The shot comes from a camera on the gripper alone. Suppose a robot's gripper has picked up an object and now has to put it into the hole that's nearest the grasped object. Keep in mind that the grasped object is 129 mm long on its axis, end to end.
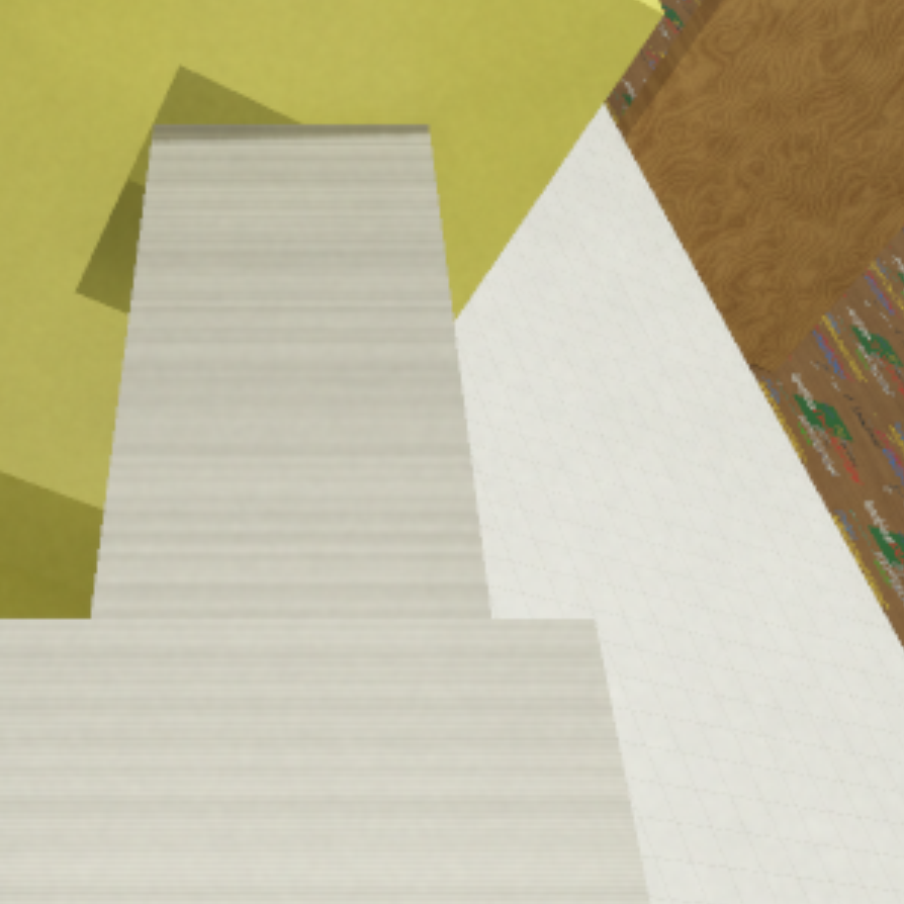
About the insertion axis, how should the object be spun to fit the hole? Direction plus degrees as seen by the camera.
CW 27°
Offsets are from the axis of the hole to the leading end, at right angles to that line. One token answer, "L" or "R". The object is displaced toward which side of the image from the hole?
R
